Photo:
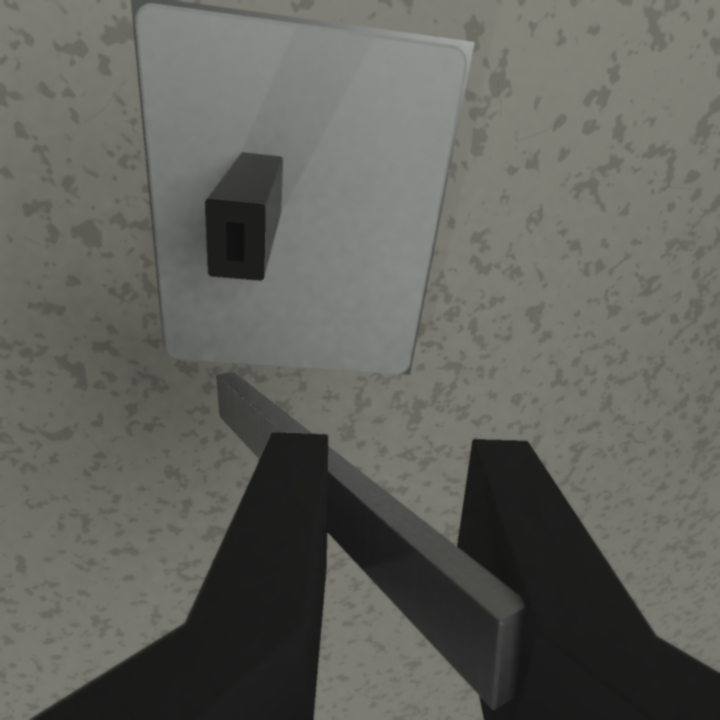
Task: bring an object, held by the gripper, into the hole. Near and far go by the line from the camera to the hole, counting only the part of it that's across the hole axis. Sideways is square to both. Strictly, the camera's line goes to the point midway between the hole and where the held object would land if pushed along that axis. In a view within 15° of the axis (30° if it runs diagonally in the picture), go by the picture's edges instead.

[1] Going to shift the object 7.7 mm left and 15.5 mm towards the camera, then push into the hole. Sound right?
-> No. Tilt the object's back end 20 degrees left and 25 degrees away from the camera, pivoting on its tip. Roll it 2 degrees clockwise, as seen from its back end. Then make that move, and guide it straight in.
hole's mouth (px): (235, 242)
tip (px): (226, 394)
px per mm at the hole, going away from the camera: 4.5
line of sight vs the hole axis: 21 degrees
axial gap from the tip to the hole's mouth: 30.7 mm
